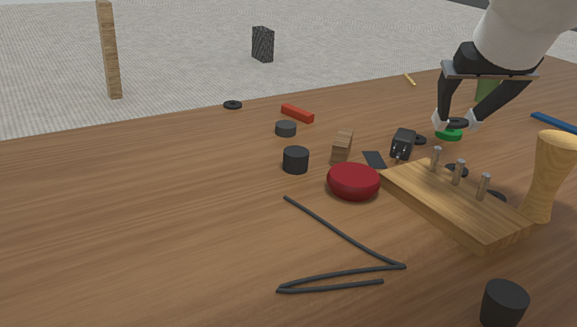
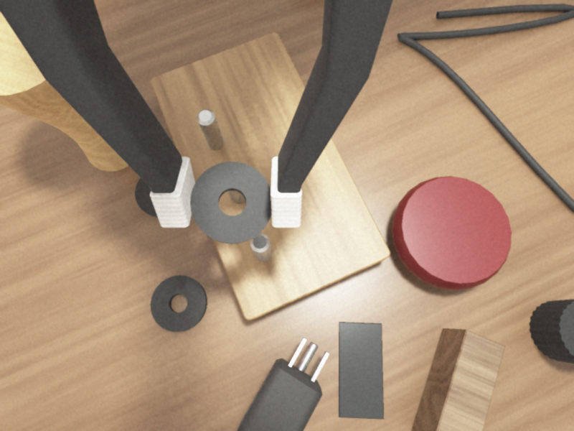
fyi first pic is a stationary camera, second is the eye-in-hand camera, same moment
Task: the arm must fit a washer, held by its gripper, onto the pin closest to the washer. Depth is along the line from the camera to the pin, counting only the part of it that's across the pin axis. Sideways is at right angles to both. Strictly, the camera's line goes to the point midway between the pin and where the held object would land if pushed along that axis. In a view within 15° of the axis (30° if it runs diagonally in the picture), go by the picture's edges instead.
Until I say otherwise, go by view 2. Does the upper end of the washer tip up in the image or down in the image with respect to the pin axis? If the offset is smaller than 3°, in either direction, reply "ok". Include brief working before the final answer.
Bottom at x=232, y=203
10 mm back along its center line: x=232, y=199
If it were straight, that would be at x=228, y=195
The difference has a component of 3.6 px down in the image
At about 2.71 px/mm, that's 3.6 / 2.71 = 1.3 mm
Its upper end leans asin(1.3 / 10) = 7° that way, so its bottom points up in the image
Final answer: Down
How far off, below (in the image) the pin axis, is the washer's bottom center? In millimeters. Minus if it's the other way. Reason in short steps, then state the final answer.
Bottom at x=232, y=203, pin at x=259, y=242
Gap along the axis ≈ 32.1 mm
Pushed straight on, it lands at x=241, y=223
Its miss has a component of 18.4 px up in the image
Scale that way ≈ 2.16 px/mm
Offset = 18.4 / 2.16 = 8.5 mm
Final answer: -8.5
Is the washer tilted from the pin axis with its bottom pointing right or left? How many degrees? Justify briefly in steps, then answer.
Bottom at x=232, y=203
10 mm back along its center line: x=232, y=199
If it were straight, that would be at x=228, y=195
The difference has a component of 3.8 px right
At about 2.83 px/mm, that's 3.8 / 2.83 = 1.3 mm
Its upper end leans asin(1.3 / 10) = 7° that way, so its bottom points left
Final answer: Left, 7°
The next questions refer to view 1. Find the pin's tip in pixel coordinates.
x=438, y=146
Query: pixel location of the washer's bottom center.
x=454, y=124
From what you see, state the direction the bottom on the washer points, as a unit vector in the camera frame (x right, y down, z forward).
[0.09, 0.92, 0.39]
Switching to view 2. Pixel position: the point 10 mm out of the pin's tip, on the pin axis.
x=258, y=237
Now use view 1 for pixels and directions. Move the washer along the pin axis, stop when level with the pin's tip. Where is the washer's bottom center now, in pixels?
x=448, y=150
